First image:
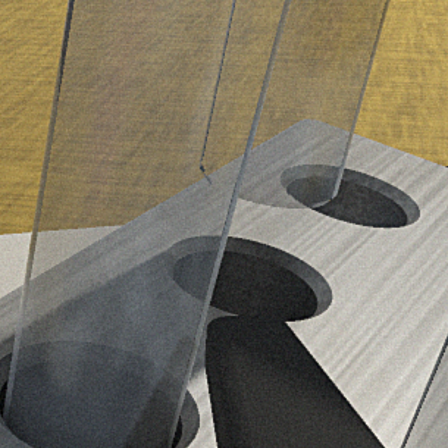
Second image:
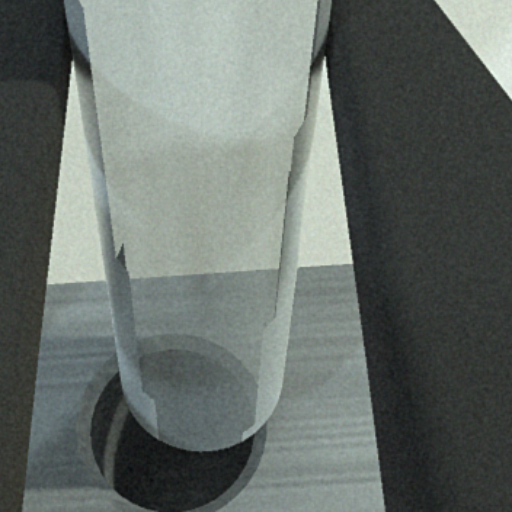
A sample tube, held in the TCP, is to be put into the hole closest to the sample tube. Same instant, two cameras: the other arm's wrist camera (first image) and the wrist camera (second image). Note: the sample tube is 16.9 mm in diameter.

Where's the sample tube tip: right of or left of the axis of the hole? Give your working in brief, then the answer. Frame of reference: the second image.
Leading end at [202, 375], hole at [171, 425]
Gap along the axis ≈ 10.1 mm
Pushed straight in, it lands at [207, 402]
Its miss has a component of 40.1 px right
Scale that way ≈ 9.03 px/mm
Offset = 40.1 / 9.03 = 4.4 mm
Answer: right
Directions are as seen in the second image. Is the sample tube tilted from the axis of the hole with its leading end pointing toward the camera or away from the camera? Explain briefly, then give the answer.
If it were straight, the sample tube would be seen about 18° from end-on
It's seen about 21° from end-on
Its tail end leans 21 - 18 = 3° away from the camera, so its leading end points toward the camera
Answer: toward
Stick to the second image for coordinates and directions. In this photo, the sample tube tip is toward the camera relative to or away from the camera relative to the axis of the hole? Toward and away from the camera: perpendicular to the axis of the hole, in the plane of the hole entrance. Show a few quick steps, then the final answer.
The second image: leading end at [202, 375], hole at [171, 425]
The first image: leading end at [266, 184], hole at [248, 276]
Let g be the gap along the axis, d the offset away from the second image's camera, and s the offset to the right in the second image
s ≈ 4.4 mm
In the second image it looks 4.0 mm out along the axis: 0.27 g + 0.96 d - 0.05 s = 4.0
In the first image it looks 11.1 mm out along the axis: 0.9 g + 0.05 d + 0.43 s = 11.1
Solving: g = 10.1 mm, d = 1.5 mm
Answer: away
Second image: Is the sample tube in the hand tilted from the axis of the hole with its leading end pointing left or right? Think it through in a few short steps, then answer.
Leading end at [202, 375]
50 mm back along its center line: [199, 131]
If it were straight, that would be at [163, 168]
The difference has a component of 44.3 px right
At about 13.58 px/mm, that's 44.3 / 13.58 = 3.3 mm
Its tail end leans asin(3.3 / 50) = 4° that way, so its leading end points left
Answer: left
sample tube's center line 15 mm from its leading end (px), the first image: [296, 59]
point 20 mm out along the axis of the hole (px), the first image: [292, 120]
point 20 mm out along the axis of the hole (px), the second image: [155, 370]
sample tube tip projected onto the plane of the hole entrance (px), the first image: [245, 258]
